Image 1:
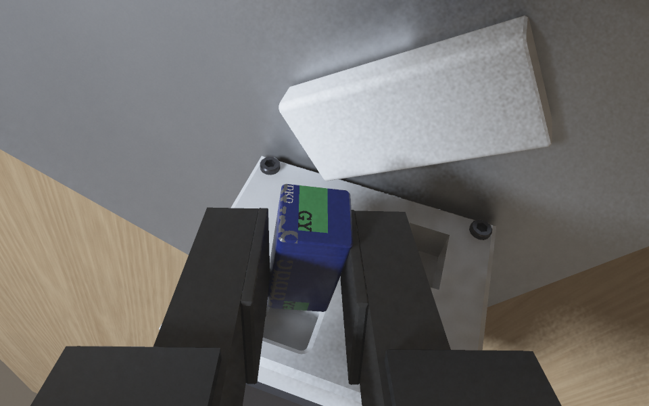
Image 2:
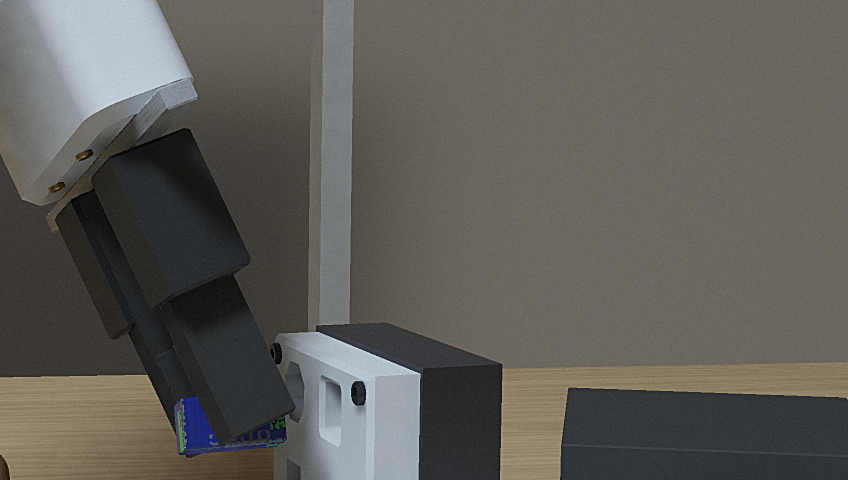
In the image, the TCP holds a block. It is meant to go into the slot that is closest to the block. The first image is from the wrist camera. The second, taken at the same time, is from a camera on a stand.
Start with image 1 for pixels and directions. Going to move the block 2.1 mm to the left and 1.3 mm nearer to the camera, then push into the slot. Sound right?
Not yet. Swing the block's back end 5° to the left, pivoting on its tip. Roll it 19° clockwise, as seen from its back end. Then make that move, and push it straight in.
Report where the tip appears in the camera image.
(297,283)
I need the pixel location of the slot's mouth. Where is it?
(288,313)
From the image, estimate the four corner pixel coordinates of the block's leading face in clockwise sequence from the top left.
(270,255), (326,260), (327,312), (266,308)
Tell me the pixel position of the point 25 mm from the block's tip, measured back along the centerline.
(313,224)
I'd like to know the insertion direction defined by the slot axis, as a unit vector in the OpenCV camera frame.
[-0.08, 0.62, 0.78]
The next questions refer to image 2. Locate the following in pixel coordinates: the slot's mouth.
(329,410)
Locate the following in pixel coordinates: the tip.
(279,418)
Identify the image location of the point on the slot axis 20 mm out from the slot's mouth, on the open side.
(264,414)
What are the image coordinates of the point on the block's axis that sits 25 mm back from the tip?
(193,425)
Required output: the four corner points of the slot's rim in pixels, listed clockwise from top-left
(320,379), (339,388), (339,442), (320,431)
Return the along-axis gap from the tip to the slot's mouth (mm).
14.9 mm
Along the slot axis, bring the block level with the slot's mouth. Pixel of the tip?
(327,415)
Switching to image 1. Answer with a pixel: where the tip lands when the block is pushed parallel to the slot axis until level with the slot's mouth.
(296,309)
